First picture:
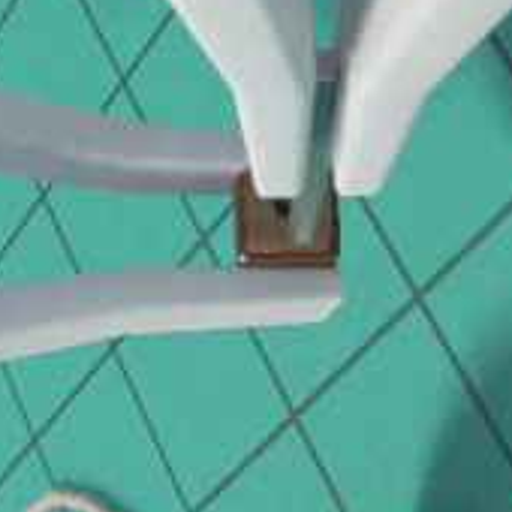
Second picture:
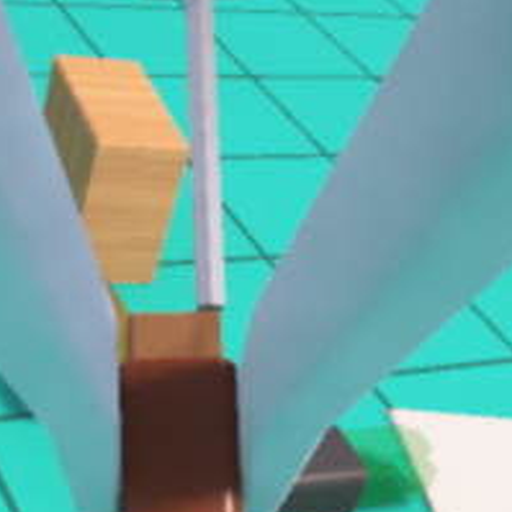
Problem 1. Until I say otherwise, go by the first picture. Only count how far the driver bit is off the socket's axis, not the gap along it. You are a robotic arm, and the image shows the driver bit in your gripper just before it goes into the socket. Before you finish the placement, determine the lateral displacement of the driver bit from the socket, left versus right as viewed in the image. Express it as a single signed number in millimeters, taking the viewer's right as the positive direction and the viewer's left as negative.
+2 mm

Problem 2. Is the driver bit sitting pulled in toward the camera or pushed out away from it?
Pulled in toward the camera, 4 mm.

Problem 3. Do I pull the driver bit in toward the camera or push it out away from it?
Push it out away from the camera, 4 mm.
